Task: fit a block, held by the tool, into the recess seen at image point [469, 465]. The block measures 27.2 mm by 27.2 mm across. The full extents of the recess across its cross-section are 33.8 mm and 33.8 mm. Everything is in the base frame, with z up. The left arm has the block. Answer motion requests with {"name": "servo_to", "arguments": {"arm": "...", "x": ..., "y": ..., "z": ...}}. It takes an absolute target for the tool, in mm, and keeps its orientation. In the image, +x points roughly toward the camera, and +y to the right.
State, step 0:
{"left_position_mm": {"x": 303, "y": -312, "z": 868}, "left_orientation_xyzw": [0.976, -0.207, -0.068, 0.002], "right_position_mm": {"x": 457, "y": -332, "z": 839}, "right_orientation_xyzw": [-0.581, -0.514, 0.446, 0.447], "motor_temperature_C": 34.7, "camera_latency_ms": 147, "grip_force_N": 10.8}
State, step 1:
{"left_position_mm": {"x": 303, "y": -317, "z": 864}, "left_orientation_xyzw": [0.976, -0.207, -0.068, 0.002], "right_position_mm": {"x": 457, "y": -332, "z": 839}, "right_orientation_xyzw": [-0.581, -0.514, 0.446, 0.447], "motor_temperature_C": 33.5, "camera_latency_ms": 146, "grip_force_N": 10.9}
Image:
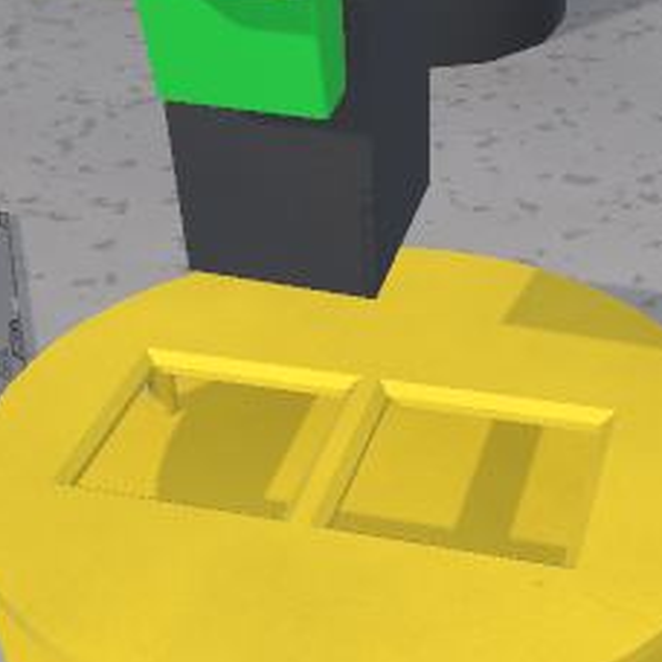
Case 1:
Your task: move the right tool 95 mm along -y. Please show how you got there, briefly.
Now at {"x": 457, "y": -332, "z": 839}
Move by {"x": 0, "y": -95, "z": 0}
x: 457 + 0 = 457
y: -332 - 95 = -427
z: 839 + 0 = 839
=> {"name": "servo_to", "arguments": {"arm": "right", "x": 457, "y": -427, "z": 839}}
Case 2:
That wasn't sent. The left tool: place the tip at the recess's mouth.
{"name": "servo_to", "arguments": {"arm": "left", "x": 321, "y": -297, "z": 832}}
